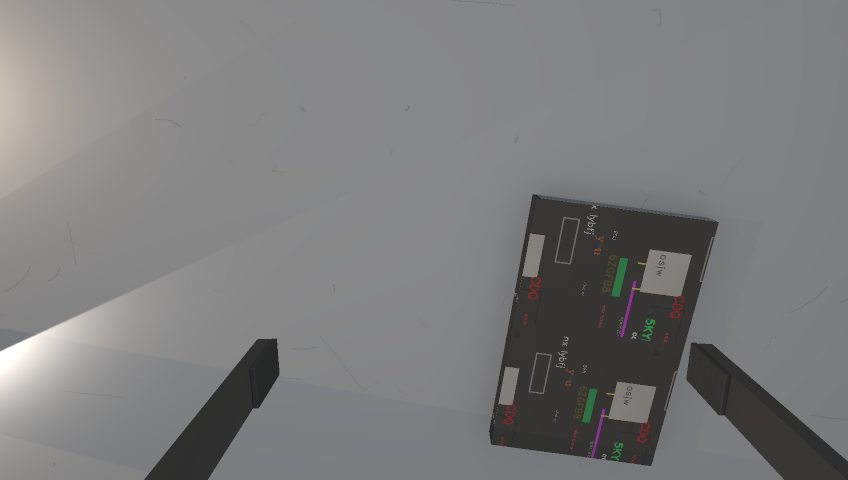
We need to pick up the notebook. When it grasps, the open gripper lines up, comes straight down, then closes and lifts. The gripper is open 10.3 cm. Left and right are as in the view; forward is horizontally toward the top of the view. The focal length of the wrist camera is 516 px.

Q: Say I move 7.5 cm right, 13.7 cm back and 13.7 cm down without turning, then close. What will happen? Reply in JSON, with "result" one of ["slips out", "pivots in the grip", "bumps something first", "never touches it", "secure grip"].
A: {"result": "never touches it"}

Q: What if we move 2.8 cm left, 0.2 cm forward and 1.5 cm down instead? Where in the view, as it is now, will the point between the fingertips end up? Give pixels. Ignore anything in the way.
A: (378, 326)

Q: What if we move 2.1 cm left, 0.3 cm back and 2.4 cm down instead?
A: (404, 330)
